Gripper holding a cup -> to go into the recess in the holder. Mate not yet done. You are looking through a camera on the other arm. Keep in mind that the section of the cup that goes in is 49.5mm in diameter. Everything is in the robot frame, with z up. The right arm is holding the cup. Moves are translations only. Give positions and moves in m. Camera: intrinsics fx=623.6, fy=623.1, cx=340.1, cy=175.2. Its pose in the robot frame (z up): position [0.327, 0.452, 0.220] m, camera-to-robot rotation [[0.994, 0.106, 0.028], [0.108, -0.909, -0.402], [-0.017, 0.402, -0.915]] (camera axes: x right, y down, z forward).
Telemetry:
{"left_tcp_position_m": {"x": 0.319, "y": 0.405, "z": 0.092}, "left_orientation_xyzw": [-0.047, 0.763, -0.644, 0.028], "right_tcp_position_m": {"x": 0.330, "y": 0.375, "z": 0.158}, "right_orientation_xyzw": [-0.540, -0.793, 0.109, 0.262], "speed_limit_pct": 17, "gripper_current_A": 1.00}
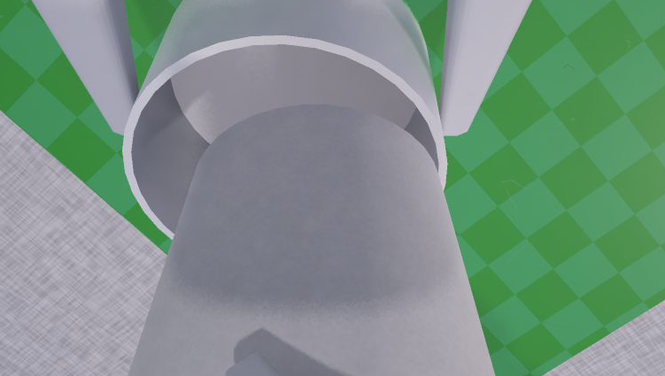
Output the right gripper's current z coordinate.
0.158
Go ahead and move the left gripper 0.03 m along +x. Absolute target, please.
{"x": 0.349, "y": 0.405, "z": 0.092}
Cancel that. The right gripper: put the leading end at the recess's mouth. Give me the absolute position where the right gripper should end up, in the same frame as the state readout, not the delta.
{"x": 0.323, "y": 0.379, "z": 0.157}
